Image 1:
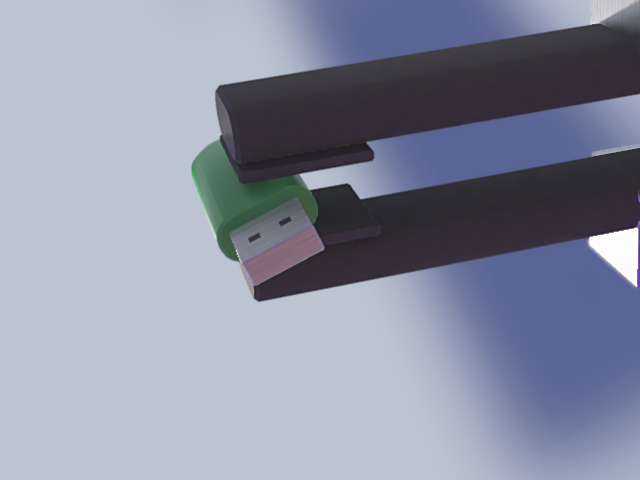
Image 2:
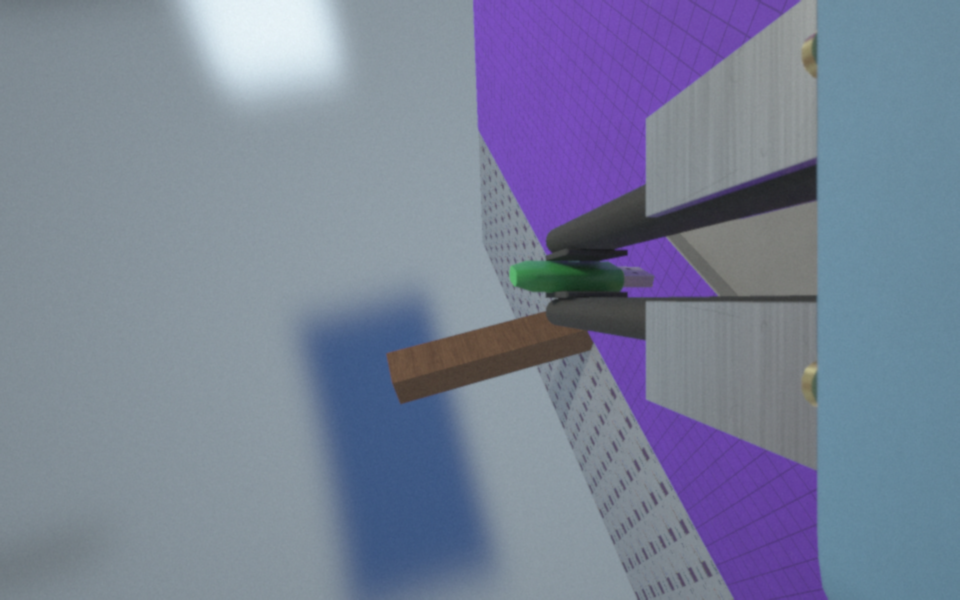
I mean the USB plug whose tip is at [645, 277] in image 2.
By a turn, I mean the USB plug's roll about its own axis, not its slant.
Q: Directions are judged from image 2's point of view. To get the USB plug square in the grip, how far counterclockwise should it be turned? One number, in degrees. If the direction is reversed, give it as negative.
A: 19.2
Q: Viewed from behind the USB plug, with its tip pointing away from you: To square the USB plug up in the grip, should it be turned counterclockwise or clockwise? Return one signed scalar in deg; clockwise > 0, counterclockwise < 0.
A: -19.2
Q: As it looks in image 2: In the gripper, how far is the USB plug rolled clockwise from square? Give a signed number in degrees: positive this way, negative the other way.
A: 19.2
